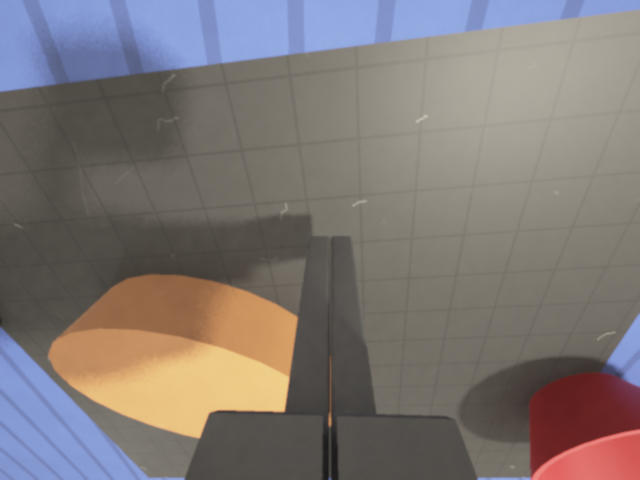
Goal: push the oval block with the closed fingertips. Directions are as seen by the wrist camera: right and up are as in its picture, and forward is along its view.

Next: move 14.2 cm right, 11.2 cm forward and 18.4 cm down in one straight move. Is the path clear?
Yes.

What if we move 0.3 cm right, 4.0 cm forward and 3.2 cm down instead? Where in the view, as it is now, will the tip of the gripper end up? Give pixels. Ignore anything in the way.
[333, 312]

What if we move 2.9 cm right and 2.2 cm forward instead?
[387, 256]
